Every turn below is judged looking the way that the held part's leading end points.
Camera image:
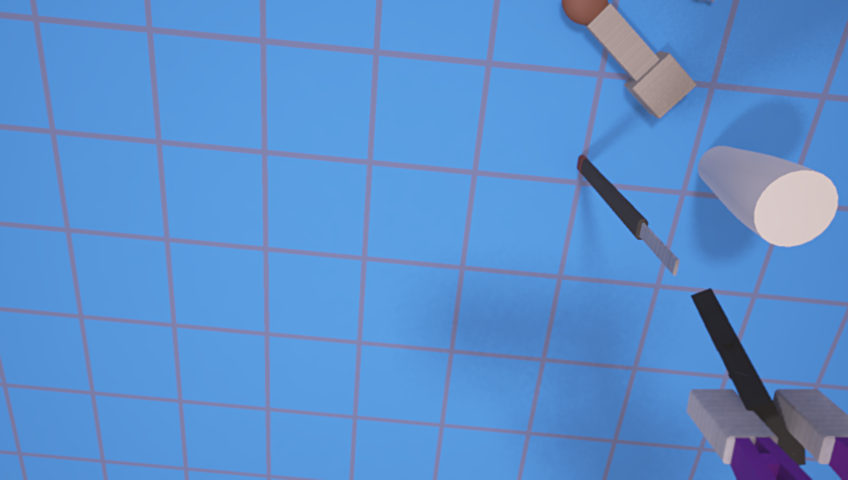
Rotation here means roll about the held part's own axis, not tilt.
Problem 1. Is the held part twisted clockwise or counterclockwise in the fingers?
counterclockwise
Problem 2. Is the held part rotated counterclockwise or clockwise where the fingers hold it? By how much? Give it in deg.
counterclockwise, 32°
